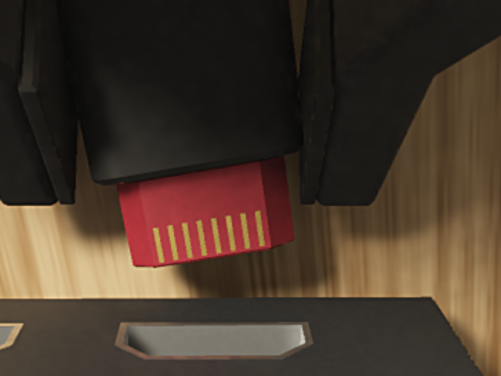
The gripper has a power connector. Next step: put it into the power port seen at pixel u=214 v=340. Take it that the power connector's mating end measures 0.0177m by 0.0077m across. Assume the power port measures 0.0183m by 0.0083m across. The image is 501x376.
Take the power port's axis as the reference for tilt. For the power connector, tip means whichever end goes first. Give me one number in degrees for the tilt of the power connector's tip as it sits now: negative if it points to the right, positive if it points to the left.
-9°

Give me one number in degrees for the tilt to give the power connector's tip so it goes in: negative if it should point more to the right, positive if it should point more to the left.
+9°

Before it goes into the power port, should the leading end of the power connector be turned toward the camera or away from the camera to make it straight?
away

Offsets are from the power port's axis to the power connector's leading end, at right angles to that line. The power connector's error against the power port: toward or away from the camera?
Away

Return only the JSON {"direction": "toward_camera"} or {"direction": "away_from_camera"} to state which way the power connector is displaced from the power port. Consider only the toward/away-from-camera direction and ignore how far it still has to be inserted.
{"direction": "away_from_camera"}

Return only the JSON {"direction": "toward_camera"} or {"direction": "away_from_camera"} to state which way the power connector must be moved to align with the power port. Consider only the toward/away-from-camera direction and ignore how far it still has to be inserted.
{"direction": "toward_camera"}
